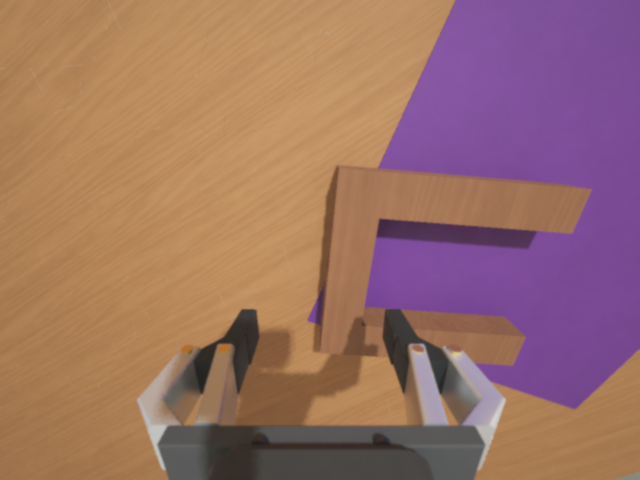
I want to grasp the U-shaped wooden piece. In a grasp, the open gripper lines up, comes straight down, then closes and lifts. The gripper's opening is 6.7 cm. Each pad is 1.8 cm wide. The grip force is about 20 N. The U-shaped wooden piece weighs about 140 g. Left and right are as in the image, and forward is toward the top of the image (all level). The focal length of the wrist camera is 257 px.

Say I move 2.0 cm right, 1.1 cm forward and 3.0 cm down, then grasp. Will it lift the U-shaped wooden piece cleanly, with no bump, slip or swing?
No

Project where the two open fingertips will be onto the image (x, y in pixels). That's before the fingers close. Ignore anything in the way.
[300, 277] and [406, 277]

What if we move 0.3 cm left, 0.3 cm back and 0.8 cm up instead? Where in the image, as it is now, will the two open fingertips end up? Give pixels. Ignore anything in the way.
[249, 337] and [381, 337]

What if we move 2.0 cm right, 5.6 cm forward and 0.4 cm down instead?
[293, 221] and [435, 221]

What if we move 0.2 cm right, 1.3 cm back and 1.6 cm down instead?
[269, 324] and [379, 324]

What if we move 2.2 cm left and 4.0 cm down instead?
[239, 285] and [337, 285]

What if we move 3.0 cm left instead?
[202, 323] and [327, 323]

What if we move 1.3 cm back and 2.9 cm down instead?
[269, 310] and [371, 310]

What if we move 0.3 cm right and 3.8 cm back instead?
[269, 377] and [383, 377]
